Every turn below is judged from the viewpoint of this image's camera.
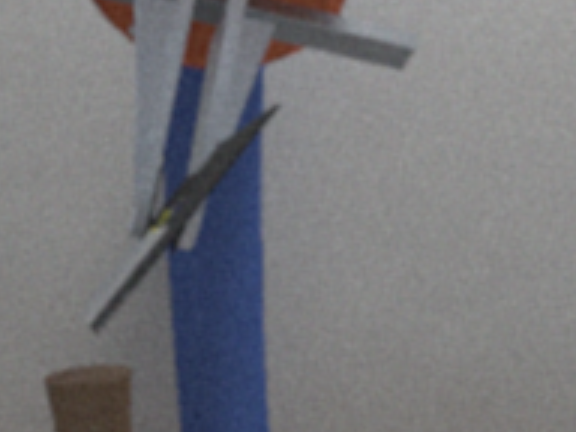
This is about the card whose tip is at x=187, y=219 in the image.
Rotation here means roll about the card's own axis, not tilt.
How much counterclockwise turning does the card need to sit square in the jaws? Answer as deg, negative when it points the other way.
25
